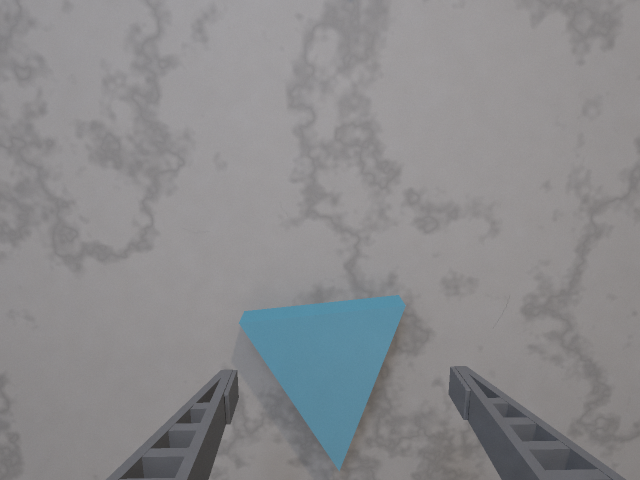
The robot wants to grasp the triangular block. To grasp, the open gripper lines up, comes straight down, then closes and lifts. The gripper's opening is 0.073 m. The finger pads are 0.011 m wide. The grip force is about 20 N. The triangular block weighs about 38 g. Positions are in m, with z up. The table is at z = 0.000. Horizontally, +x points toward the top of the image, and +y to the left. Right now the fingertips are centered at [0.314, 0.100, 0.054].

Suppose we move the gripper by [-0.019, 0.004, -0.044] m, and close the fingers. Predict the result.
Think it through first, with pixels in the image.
Open fingertips: [250, 366] and [405, 364]
Their height above the table: 0.010 m
Way in: clear.
The fingers overlap it by 0.004 m from their tips.
Width at the pads: 0.053 m
Once gripped, the pads press on it about 25° from head-on.
Weight: about 38 g
Center of mass: [327, 362], 0.001 m horizontally from the middle of where it's gripped
The pads can hold that.
Answer: It's held firmly, and lifts cleanly.
